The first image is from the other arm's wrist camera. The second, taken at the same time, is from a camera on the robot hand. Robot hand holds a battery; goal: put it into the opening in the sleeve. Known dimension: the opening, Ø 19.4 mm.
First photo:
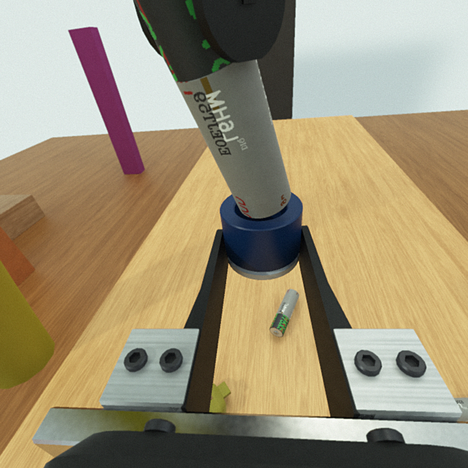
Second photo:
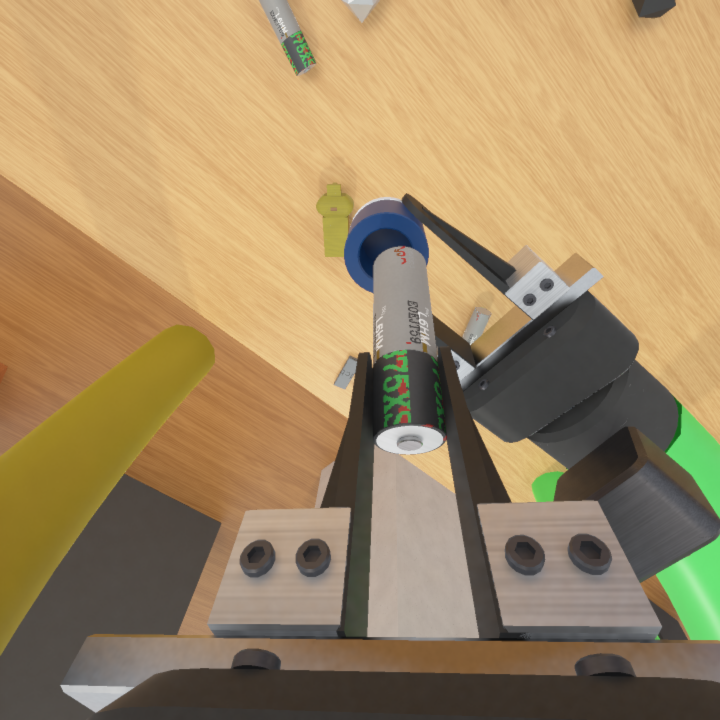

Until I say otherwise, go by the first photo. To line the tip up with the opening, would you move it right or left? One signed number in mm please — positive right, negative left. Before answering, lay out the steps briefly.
Tip at (264, 198), opening at (260, 205)
Gap along the axis ≈ 5.6 mm
Pushed straight in, it lands at (264, 212)
Its miss has a component of 4.1 px right
Scale that way ≈ 2.78 px/mm
Offset = 4.1 / 2.78 = 1.5 mm
Answer: -1.5
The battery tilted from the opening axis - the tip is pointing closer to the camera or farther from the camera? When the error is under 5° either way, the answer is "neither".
Farther
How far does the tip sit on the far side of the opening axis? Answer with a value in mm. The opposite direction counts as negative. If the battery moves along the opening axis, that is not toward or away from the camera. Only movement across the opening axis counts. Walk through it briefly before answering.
The first photo: tip at (264, 198), opening at (260, 205)
The second photo: tip at (399, 267), opening at (386, 256)
Let g be the gap along the axis, d the offset away from the first photo's camera, and s the offset to the right in the first photo
s ≈ 1.5 mm
In the first photo it looks 2.2 mm out along the axis: 0.85 g + 0.52 d = 2.2
In the second photo it looks 3.7 mm out along the axis: 0.33 g - 0.59 d - 0.73 s = 3.7
Solving: g = 5.6 mm, d = -5.0 mm
Answer: -5.0
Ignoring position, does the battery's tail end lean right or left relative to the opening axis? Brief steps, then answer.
Tip at (264, 198)
50 mm back along its center line: (197, 22)
If it were straight, that would be at (257, 0)
The difference has a component of 57.6 px left
At about 4.79 px/mm, that's 57.6 / 4.79 = 12.0 mm
Its tail end leans asin(12.0 / 50) = 14° that way, so its tip points right
Answer: Left
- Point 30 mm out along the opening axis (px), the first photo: (256, 119)
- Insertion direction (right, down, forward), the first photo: [0.10, 0.79, 0.60]
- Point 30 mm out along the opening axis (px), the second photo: (385, 291)
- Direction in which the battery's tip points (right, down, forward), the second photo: [0.02, -0.80, 0.60]
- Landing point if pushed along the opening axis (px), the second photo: (399, 261)
